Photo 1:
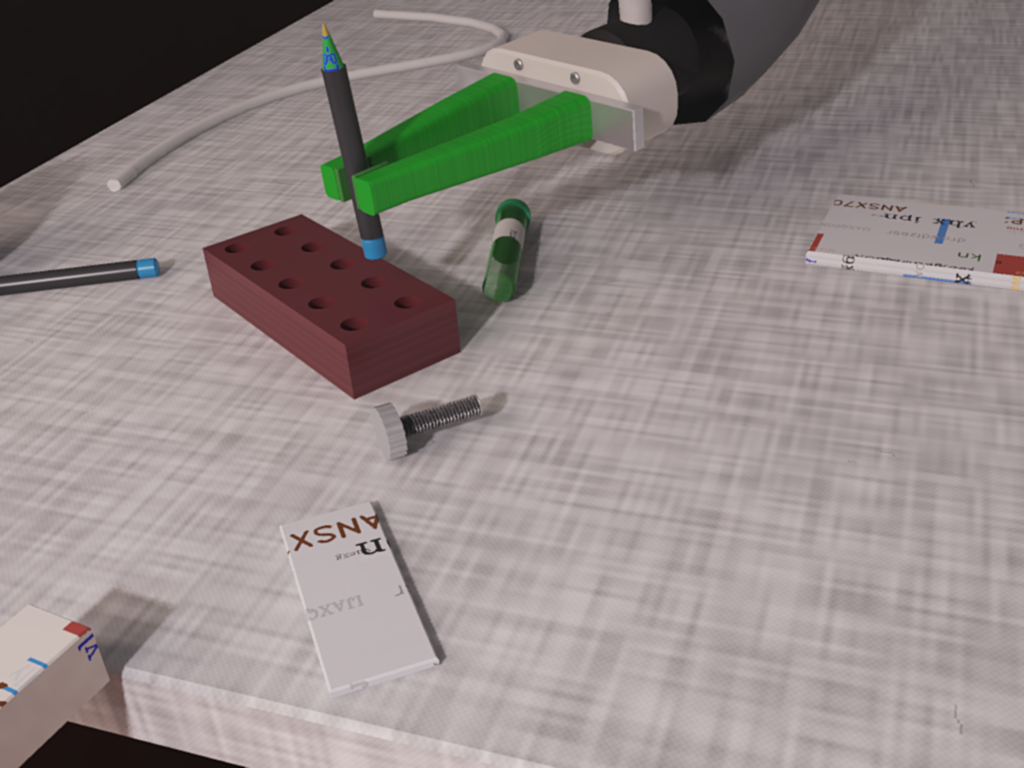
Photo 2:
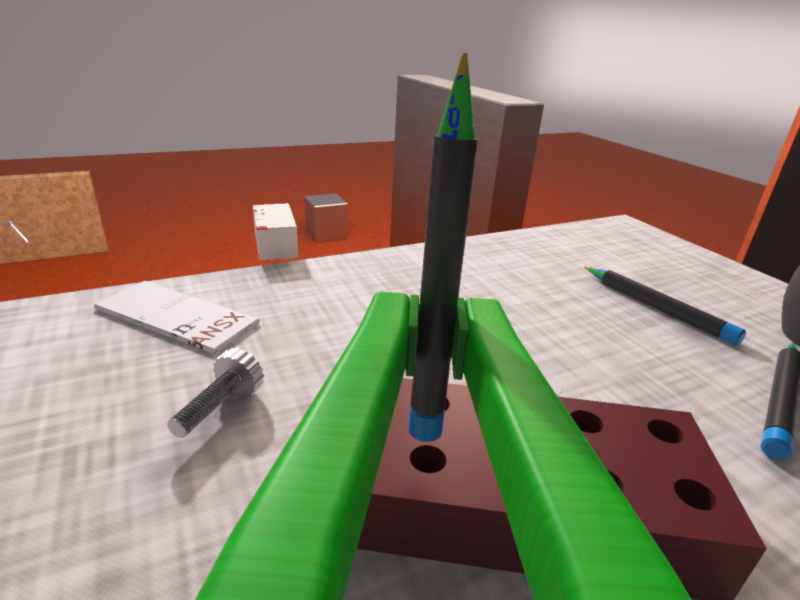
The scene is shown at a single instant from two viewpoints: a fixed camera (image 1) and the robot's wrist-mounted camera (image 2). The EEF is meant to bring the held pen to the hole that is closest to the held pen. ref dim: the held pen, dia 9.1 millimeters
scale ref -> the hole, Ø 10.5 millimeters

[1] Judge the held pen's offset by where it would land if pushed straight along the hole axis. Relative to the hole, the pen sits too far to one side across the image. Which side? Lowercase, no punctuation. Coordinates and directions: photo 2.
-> left

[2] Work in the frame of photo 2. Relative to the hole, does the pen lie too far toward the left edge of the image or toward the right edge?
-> It lies too far toward the left edge.

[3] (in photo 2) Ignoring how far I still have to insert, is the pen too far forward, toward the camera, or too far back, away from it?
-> It's too far forward.

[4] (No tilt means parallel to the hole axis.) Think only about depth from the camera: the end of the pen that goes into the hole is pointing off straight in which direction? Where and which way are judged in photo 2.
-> Toward the camera

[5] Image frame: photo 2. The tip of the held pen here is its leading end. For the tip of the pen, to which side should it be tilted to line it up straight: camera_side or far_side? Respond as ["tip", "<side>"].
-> ["tip", "far_side"]

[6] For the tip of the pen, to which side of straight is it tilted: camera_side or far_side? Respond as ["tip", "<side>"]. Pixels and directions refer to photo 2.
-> ["tip", "camera_side"]
